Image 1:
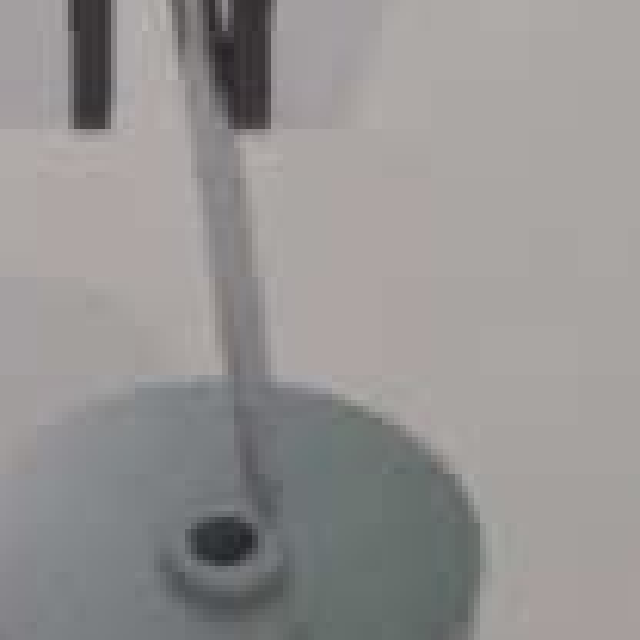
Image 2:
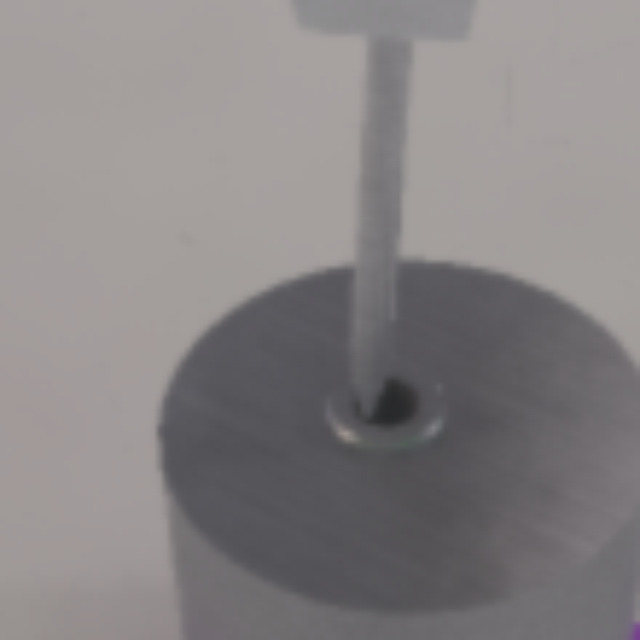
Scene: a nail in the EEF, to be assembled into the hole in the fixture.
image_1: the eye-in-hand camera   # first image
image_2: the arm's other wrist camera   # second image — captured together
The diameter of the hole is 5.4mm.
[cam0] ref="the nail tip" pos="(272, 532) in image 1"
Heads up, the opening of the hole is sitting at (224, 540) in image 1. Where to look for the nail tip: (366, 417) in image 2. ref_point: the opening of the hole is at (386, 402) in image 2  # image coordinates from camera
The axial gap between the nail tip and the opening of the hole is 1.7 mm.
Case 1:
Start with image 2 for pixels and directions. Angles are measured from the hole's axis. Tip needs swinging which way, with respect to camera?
Away from the camera.
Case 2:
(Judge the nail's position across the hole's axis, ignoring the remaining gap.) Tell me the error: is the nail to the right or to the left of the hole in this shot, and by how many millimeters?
To the left, 1.5 millimeters
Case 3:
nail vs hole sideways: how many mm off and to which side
1.5 mm, left
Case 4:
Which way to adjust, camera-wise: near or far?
Far.
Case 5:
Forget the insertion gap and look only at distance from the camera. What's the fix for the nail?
Move it away from the camera.
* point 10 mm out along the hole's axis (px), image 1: (226, 438)
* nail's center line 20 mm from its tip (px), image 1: (240, 311)
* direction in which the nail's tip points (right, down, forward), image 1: [0.12, 0.87, 0.48]
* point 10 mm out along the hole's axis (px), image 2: (385, 306)
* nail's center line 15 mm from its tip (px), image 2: (376, 250)
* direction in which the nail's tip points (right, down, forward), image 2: [-0.07, 0.91, 0.40]
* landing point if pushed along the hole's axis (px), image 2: (367, 432)
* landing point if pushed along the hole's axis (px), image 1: (271, 549)
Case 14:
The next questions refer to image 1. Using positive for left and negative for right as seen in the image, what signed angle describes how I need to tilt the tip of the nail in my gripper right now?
8°
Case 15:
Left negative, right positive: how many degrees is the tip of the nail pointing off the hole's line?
8°
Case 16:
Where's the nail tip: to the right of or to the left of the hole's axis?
right
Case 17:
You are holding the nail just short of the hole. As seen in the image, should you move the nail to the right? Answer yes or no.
No
